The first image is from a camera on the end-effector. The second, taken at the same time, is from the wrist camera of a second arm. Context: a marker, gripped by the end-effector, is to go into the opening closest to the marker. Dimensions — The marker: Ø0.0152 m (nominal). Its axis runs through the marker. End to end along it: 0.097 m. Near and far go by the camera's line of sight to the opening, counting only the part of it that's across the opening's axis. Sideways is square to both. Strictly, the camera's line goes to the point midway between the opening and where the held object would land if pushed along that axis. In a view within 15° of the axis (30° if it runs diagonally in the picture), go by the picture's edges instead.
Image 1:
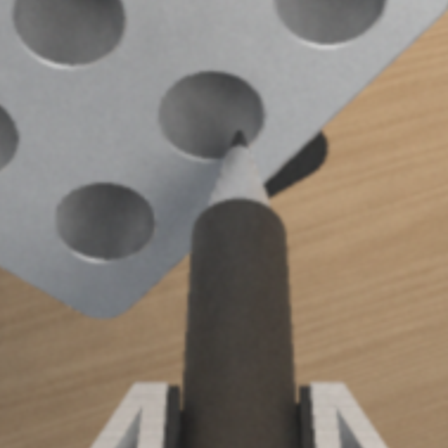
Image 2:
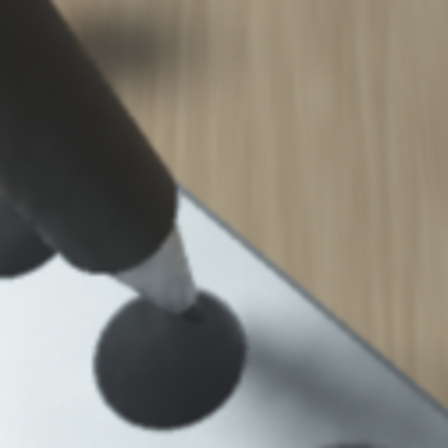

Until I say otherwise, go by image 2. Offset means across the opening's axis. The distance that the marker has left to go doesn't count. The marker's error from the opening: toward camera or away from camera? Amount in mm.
Away from camera, 2.4 mm.
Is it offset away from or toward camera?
Away
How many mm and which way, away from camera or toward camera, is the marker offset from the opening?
2.4 mm away from the camera.
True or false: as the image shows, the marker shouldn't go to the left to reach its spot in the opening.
False
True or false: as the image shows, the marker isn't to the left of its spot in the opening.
True
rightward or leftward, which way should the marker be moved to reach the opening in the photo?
leftward
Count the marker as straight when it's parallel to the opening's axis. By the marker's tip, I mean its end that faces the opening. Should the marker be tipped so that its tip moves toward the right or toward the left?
Its tip should move toward the left.
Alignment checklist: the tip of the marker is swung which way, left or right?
right
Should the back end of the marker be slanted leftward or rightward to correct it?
It should be slanted rightward.
